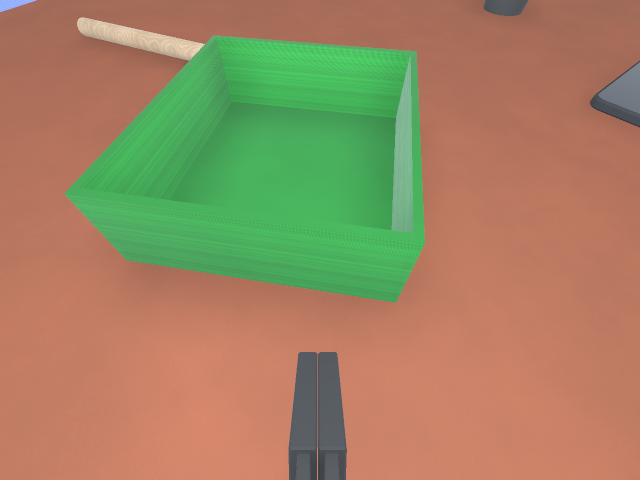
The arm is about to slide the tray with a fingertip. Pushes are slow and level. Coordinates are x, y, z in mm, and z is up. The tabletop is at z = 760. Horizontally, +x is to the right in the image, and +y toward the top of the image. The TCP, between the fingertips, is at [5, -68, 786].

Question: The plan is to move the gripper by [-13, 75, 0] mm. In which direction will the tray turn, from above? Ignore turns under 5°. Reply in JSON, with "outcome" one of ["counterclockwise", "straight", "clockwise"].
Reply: {"outcome": "straight"}

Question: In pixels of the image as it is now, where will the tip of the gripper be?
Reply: [292, 207]

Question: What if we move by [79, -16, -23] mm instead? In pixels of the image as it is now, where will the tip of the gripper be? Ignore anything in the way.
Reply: [526, 428]

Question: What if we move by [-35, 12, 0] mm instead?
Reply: [224, 332]

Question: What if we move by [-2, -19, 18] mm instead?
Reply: [311, 425]

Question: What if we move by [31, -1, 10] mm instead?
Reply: [415, 364]
